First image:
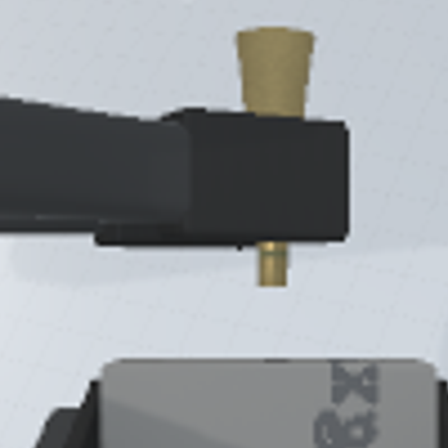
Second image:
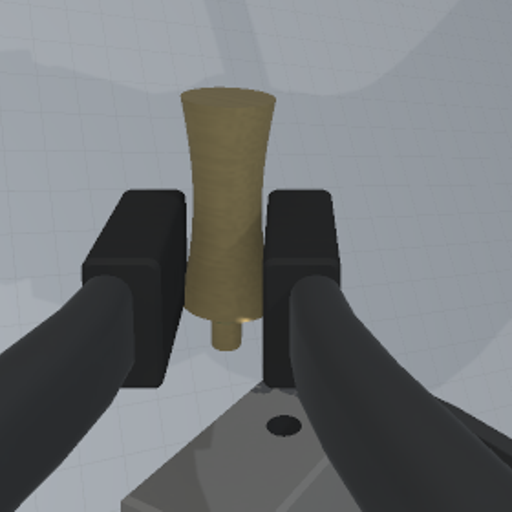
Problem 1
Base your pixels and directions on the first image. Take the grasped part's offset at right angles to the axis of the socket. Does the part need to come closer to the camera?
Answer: Yes.

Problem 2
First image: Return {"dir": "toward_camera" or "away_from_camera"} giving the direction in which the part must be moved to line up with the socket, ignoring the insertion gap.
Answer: {"dir": "toward_camera"}

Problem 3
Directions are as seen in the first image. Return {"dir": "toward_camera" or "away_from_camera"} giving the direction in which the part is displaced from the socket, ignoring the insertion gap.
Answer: {"dir": "away_from_camera"}
